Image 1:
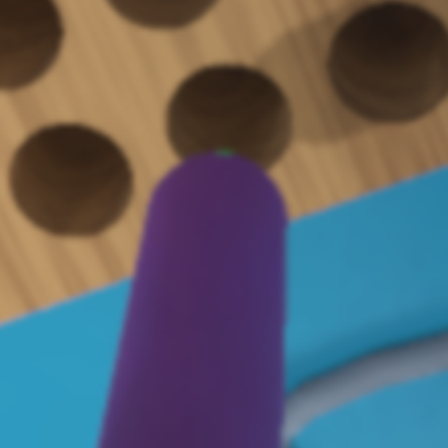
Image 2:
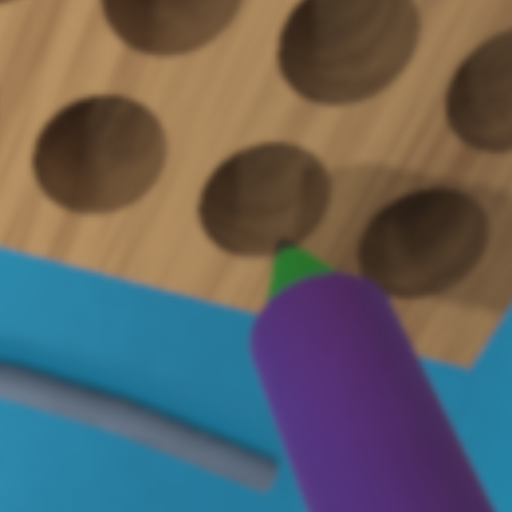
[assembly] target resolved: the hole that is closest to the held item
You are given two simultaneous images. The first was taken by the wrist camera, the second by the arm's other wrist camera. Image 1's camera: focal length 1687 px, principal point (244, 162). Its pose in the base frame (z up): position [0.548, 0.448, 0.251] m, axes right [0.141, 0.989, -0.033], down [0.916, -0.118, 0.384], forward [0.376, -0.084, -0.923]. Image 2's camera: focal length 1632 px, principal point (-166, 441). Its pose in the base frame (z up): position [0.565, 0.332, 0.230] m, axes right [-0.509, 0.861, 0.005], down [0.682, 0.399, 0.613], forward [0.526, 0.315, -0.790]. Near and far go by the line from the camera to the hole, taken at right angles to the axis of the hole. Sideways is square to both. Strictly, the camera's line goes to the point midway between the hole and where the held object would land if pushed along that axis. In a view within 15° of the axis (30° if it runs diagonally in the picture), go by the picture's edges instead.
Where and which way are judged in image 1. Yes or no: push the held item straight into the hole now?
Yes. It's lined up and straight, so slide it straight in.
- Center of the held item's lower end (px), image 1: (224, 153)
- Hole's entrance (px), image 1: (229, 123)
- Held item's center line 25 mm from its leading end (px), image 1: (214, 243)
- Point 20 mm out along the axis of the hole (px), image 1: (221, 186)
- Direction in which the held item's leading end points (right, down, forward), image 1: [0.03, -0.38, 0.92]
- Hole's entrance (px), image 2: (264, 201)
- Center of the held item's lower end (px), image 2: (283, 243)
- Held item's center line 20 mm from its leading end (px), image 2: (324, 339)
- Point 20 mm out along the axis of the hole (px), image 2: (302, 289)
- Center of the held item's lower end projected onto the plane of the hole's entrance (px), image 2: (264, 200)
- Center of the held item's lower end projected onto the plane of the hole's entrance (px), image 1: (228, 122)
